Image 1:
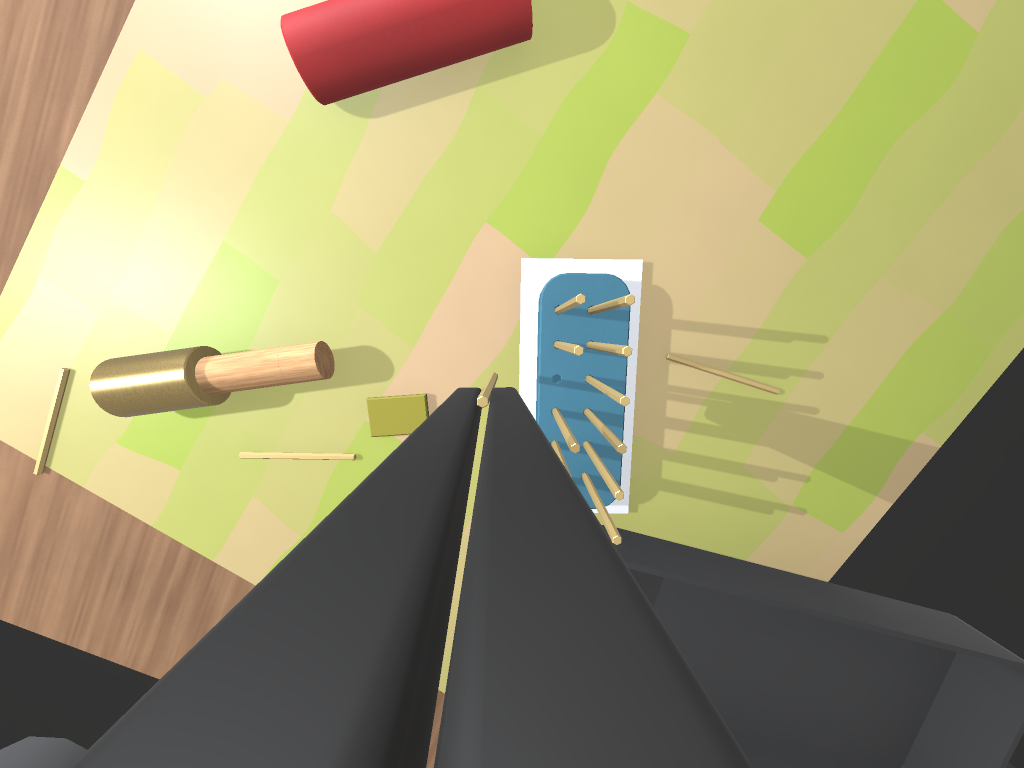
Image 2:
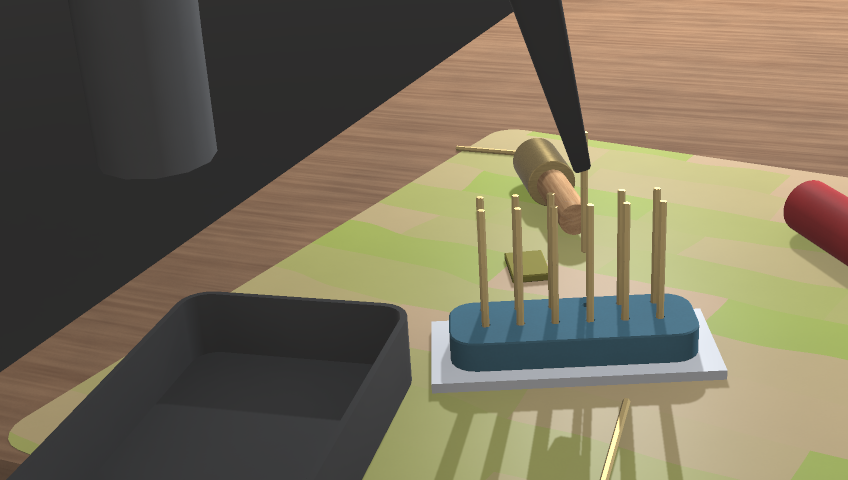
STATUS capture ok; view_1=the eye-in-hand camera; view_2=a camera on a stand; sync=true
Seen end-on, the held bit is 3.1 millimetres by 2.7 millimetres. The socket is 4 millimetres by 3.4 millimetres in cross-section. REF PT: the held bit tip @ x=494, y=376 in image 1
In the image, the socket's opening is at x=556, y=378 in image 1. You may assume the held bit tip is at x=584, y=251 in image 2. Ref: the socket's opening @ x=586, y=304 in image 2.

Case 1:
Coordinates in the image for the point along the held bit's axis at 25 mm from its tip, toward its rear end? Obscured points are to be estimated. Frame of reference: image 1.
x=490, y=385
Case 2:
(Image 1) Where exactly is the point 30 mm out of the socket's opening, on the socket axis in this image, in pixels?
x=567, y=389
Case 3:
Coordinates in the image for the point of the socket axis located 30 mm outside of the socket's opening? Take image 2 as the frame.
x=586, y=238
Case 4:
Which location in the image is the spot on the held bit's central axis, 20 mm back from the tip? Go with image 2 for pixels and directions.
x=584, y=208
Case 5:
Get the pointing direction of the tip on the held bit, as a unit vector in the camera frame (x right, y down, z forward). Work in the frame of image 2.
[0.06, 0.91, 0.42]
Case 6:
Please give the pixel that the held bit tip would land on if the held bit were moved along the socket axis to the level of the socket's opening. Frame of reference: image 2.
x=584, y=277
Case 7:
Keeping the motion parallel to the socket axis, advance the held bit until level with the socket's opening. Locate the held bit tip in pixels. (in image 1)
x=495, y=372
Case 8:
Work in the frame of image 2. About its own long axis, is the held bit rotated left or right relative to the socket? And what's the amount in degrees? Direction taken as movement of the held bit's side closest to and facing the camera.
Can't tell exactly from this view: probably between 11 deg left and 21 deg right. A closer look or another angle would help.
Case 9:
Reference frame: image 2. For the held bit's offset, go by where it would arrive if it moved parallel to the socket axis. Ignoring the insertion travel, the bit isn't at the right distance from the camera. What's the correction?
Bring it closer to the camera.
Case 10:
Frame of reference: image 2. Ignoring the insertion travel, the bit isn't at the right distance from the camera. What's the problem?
It's too far from the camera.
